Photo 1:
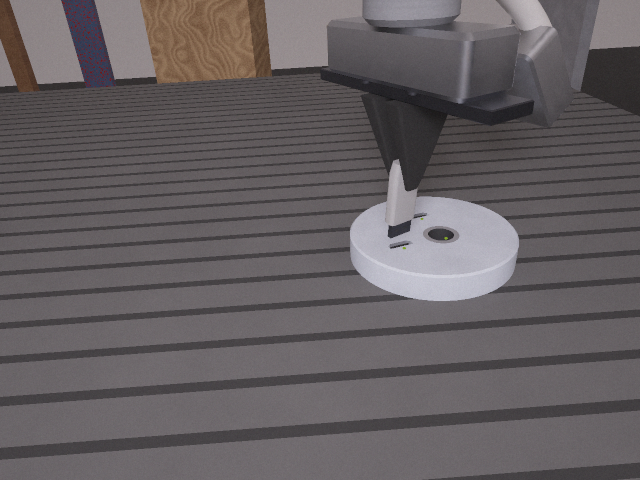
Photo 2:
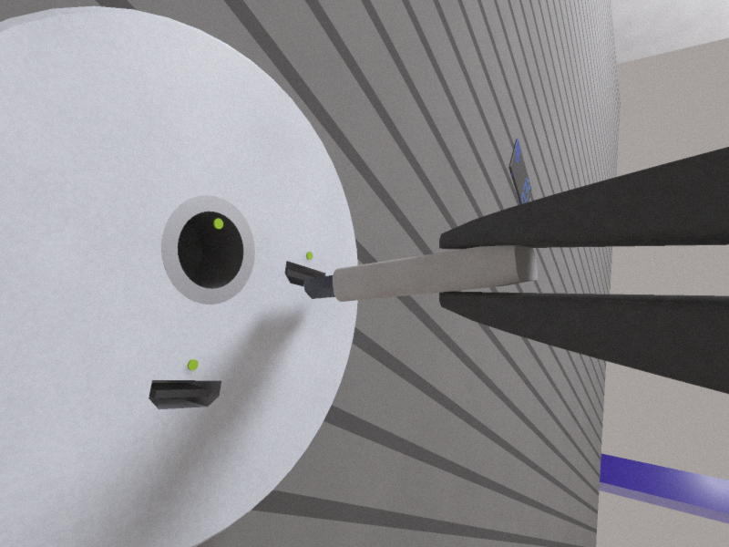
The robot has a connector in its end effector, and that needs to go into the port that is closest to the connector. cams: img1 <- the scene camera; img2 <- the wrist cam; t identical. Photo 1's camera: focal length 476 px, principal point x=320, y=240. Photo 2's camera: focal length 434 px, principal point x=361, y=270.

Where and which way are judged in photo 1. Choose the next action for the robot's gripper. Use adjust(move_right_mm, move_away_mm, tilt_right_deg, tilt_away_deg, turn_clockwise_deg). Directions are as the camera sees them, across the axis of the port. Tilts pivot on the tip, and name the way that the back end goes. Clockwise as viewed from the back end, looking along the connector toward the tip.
adjust(1.4, -2.2, -4, 6, 12)
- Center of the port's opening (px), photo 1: x=399, y=244
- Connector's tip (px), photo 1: x=397, y=233
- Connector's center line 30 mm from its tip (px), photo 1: x=403, y=187
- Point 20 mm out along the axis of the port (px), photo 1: x=401, y=212
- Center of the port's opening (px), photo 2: x=305, y=277
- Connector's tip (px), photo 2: x=323, y=288
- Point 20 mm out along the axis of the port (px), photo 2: x=375, y=277
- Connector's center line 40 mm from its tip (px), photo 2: x=494, y=267
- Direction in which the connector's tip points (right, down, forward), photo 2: [-0.82, 0.12, 0.56]
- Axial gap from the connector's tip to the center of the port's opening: 5.9 mm
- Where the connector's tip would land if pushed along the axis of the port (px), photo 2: x=304, y=287
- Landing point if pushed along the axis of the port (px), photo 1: x=397, y=242
